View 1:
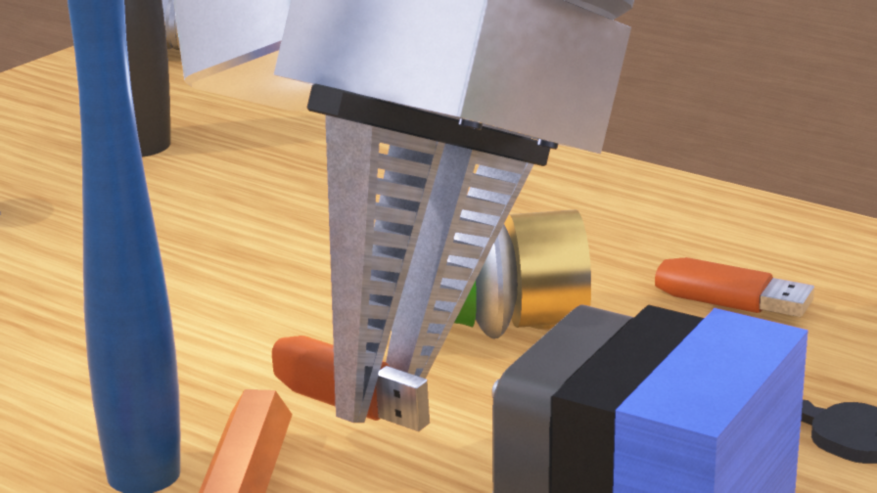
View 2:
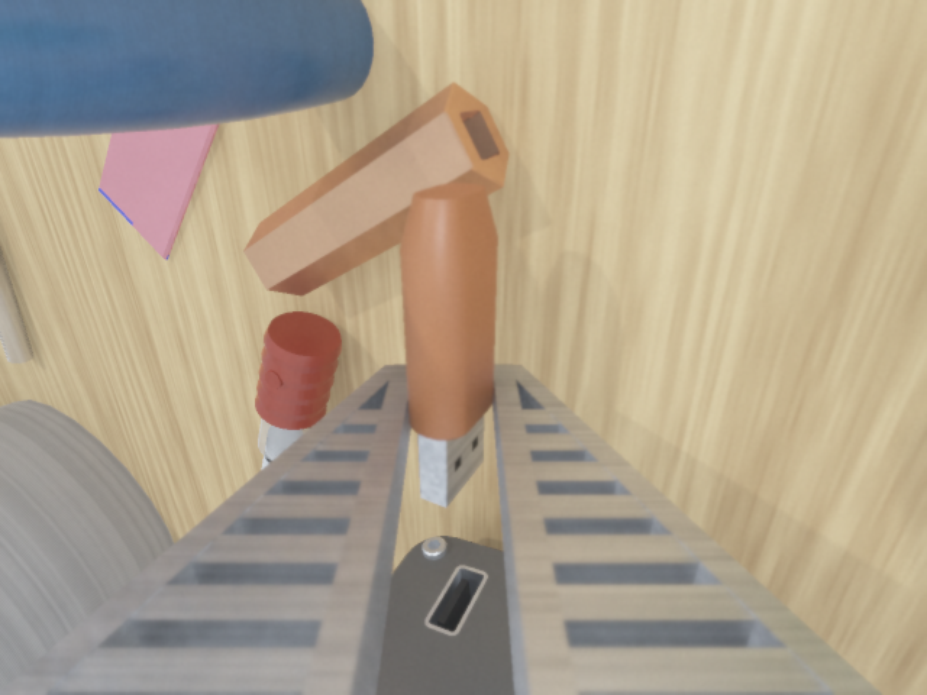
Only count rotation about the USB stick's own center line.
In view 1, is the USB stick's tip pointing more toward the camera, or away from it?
Toward
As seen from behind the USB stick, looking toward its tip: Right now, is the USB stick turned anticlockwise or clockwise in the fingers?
Clockwise
